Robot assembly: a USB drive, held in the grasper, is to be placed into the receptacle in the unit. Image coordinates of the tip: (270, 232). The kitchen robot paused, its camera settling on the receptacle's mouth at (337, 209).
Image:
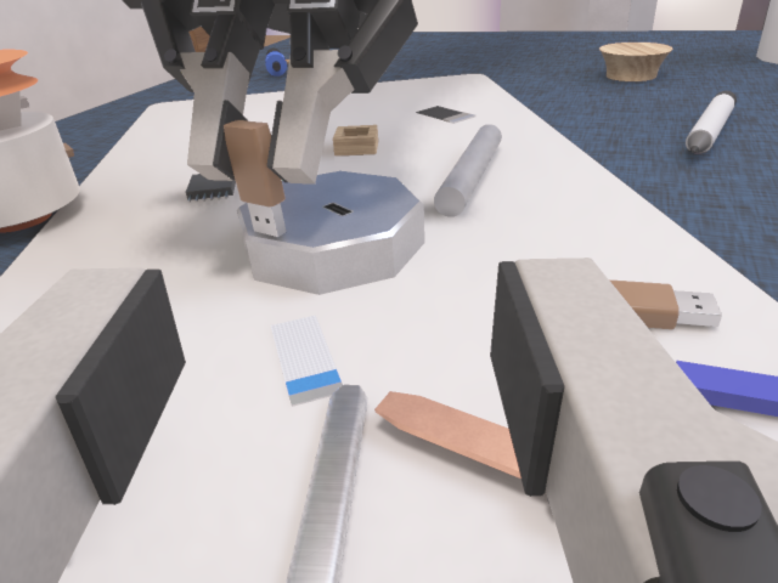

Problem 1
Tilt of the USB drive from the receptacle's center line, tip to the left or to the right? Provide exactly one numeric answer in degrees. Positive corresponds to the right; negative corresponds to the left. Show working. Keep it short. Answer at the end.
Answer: Tip at (270, 232)
30 mm back along its center line: (251, 149)
If it were straight, that would be at (254, 149)
The difference has a component of 3.4 px to the left
At about 3.12 px/mm, that's 3.4 / 3.12 = 1.1 mm
Its top leans asin(1.1 / 30) = 2° that way, so its tip points to the right
=> 2
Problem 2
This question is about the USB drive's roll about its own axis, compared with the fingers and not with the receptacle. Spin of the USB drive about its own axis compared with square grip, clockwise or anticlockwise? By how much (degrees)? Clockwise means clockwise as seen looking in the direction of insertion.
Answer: Clockwise, 21°
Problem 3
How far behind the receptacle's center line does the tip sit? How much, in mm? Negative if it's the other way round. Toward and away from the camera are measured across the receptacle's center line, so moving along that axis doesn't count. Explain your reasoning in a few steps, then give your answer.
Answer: Tip at (270, 232), receptacle at (337, 209)
Gap along the axis ≈ 0.4 mm
Pushed straight in, it lands at (270, 233)
Its miss has a component of 14.7 px toward the viewer
Scale that way ≈ 1.15 px/mm
Offset = 14.7 / 1.15 = 12.8 mm
=> -12.8
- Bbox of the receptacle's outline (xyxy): [323, 202, 352, 215]
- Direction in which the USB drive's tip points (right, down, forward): [0.10, 0.85, 0.52]
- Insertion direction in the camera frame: [0.06, 0.84, 0.54]
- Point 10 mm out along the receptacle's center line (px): (334, 184)
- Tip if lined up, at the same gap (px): (337, 208)
